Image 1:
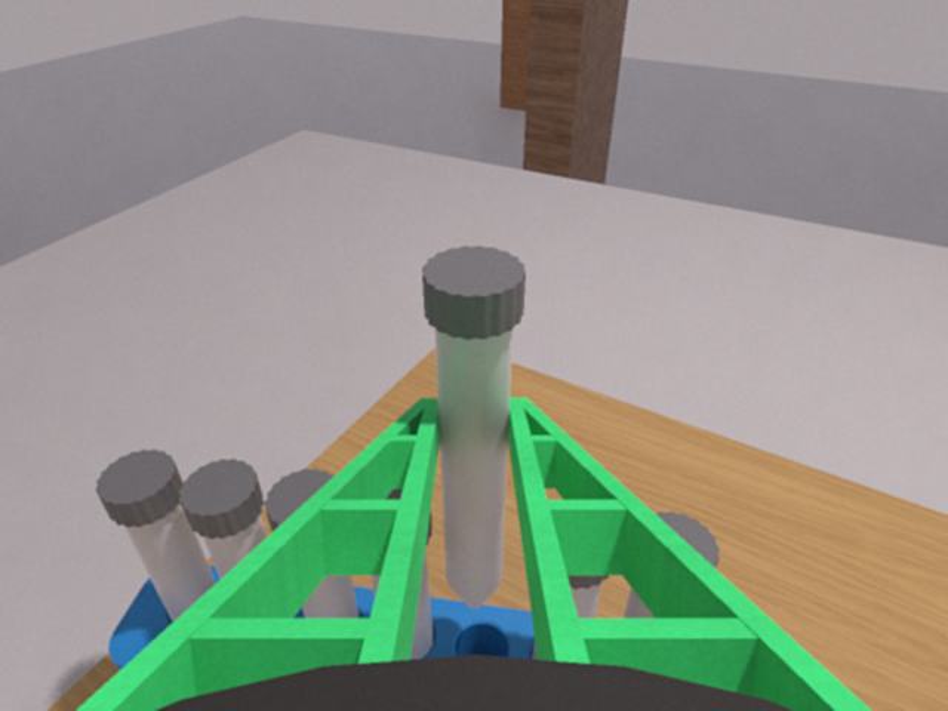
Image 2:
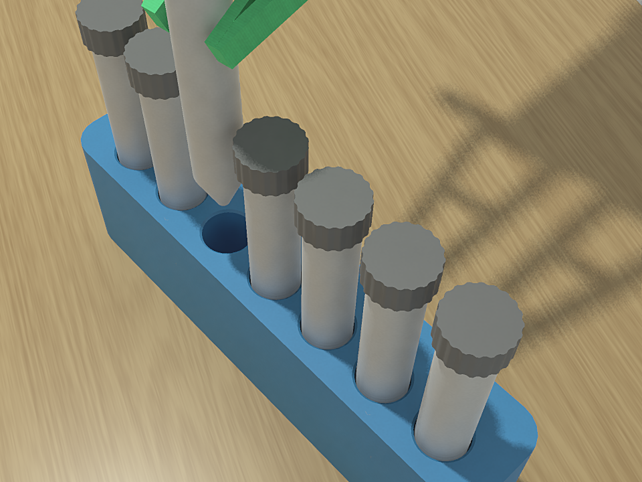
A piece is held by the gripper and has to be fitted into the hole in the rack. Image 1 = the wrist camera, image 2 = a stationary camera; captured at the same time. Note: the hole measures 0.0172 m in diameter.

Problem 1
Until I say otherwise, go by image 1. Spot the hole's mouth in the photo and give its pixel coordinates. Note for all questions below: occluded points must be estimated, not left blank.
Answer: (481, 647)

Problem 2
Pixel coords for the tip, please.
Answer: (474, 602)

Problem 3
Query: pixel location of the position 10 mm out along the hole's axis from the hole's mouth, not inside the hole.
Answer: (482, 630)

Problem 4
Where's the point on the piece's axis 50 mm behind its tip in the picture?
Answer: (474, 489)

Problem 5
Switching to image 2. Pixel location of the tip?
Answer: (223, 200)

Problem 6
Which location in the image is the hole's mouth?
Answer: (227, 231)

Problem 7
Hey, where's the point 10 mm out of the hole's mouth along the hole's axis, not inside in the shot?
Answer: (225, 212)

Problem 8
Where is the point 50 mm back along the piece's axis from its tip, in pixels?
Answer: (209, 84)

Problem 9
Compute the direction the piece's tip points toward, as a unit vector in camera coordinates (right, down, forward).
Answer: [-0.01, 0.58, 0.81]

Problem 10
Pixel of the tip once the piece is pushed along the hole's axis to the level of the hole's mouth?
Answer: (227, 239)

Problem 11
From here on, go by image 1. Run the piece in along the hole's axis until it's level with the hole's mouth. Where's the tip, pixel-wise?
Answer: (474, 639)

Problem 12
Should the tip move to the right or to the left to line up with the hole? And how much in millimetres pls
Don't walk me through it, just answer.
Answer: Right, 2.5 mm

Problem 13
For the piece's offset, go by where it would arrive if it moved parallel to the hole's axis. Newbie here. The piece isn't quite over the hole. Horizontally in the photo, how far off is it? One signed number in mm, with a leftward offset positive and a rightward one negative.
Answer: +2.5 mm

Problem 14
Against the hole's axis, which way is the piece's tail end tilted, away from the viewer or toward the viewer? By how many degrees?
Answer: Away, 1°

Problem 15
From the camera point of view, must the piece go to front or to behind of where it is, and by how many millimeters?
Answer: To front, 2.6 mm

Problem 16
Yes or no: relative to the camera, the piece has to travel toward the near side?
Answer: Yes
